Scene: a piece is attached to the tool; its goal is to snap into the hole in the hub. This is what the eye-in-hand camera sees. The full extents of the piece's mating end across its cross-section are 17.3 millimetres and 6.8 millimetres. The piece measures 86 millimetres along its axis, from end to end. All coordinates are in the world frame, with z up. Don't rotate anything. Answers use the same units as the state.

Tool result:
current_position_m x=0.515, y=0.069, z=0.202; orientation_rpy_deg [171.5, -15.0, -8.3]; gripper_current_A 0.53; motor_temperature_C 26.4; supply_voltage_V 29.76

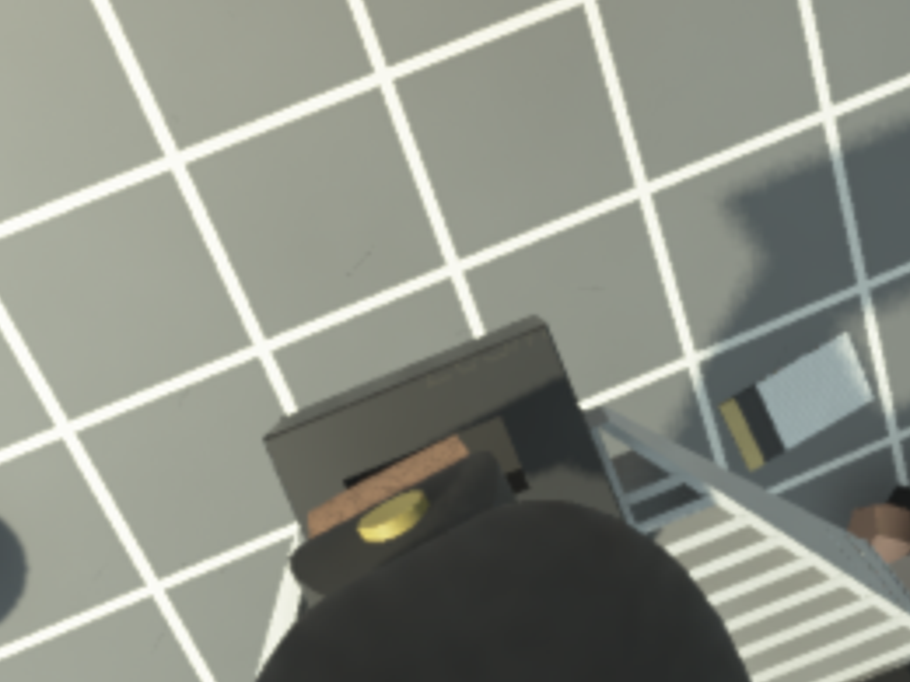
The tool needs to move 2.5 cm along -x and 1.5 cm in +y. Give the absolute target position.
x=0.490, y=0.084, z=0.202
